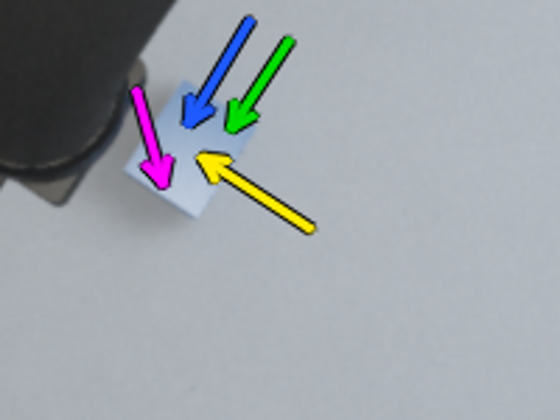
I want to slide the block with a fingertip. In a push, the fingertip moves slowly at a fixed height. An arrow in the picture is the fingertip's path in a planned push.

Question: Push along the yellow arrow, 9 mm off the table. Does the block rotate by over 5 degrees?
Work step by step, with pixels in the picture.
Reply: The push goes from [310, 228] to [202, 157].
In the picture, it goes mostly left.
The center of mass is at [190, 150].
The push's line passes through the center of mass.
Pushing left, through the center of mass, slides it with almost no turn.
Answer: No
